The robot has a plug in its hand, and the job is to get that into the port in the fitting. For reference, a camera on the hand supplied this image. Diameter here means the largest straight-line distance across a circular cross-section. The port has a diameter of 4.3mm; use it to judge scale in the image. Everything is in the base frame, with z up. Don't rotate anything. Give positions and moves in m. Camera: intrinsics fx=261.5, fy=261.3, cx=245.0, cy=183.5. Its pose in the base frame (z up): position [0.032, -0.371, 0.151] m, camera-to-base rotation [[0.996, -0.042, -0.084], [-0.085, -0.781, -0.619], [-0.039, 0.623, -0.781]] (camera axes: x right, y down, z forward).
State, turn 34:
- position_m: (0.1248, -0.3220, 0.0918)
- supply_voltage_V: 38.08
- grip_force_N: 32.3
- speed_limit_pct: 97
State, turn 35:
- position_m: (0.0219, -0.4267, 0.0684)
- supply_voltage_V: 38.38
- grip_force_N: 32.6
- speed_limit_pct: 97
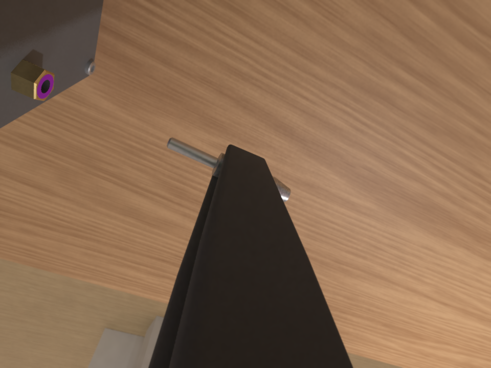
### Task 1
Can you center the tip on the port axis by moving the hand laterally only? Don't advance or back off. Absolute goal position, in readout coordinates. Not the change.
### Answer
(0.0219, -0.4266, 0.0684)
